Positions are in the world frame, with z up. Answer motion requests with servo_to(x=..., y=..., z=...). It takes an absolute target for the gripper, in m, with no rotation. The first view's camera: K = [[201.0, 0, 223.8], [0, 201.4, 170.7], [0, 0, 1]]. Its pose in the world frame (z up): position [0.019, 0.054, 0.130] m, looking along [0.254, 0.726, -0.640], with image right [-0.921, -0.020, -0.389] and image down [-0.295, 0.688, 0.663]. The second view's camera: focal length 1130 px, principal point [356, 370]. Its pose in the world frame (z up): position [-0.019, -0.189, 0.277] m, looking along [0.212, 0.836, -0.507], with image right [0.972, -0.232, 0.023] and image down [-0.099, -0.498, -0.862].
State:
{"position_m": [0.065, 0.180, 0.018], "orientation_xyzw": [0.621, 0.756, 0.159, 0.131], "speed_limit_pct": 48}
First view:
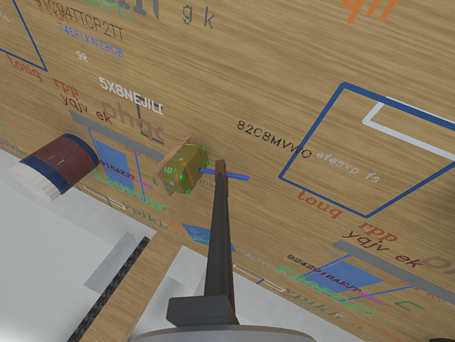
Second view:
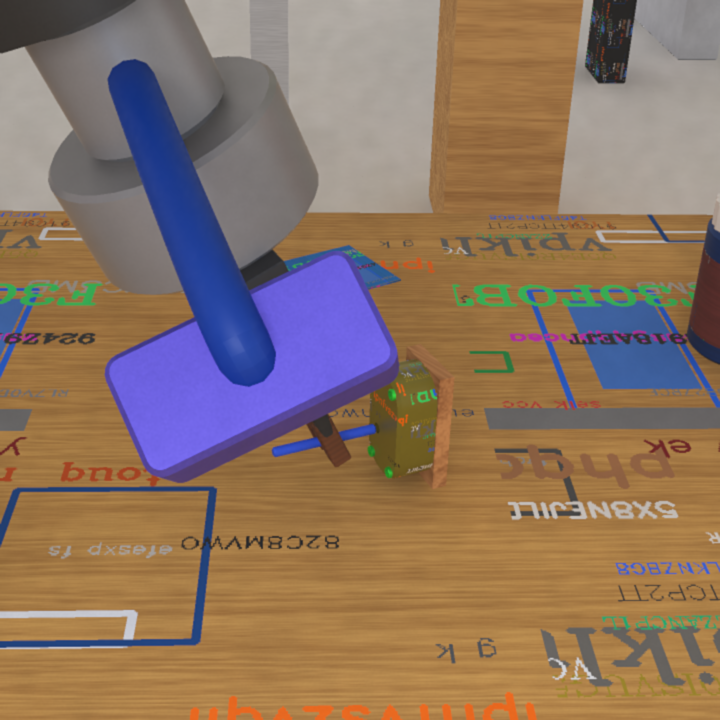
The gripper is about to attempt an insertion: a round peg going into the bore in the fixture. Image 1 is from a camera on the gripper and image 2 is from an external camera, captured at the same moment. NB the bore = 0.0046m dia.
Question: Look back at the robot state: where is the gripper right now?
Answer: [0.065, 0.180, 0.018]
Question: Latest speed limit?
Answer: 48%
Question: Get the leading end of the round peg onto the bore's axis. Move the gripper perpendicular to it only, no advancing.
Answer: servo_to(x=0.065, y=0.180, z=0.018)
